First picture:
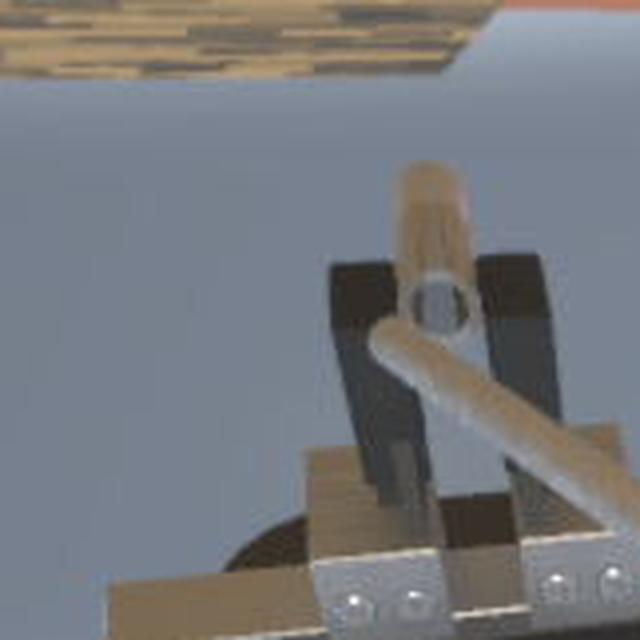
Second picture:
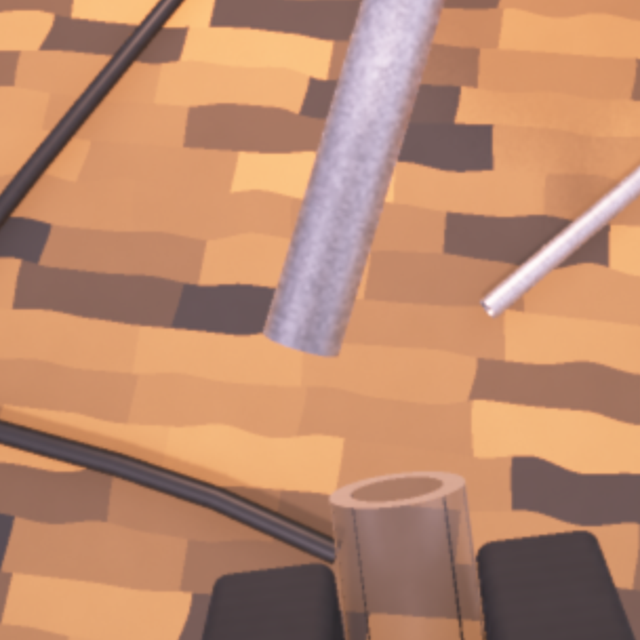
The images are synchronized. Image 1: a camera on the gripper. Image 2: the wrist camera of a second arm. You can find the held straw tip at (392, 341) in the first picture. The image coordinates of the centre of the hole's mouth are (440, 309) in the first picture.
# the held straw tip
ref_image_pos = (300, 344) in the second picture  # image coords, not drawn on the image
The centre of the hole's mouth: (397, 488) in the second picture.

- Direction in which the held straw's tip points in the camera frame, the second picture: [-0.29, 0.96, 0.00]
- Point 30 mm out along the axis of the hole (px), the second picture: (344, 76)
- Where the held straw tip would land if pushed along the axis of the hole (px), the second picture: (319, 497)
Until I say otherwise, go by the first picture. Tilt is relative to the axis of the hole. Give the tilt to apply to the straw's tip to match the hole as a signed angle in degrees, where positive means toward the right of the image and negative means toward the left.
+24°
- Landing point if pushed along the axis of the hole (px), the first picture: (391, 310)
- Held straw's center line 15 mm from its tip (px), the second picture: (360, 145)
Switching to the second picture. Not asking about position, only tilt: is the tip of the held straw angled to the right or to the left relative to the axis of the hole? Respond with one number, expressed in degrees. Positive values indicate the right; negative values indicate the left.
-24
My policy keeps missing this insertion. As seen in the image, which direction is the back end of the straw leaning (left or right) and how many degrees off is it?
Right, 24 degrees
